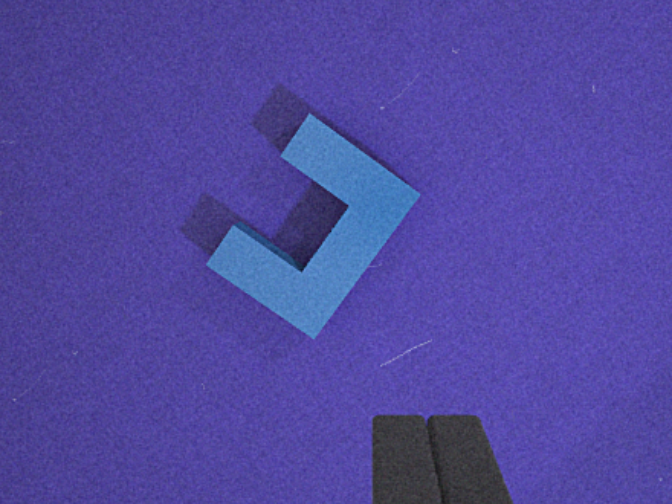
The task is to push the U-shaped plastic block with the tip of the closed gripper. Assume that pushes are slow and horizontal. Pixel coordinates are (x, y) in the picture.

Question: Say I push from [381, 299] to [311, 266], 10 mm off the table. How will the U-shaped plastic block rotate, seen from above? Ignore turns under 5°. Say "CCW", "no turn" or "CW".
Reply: CW
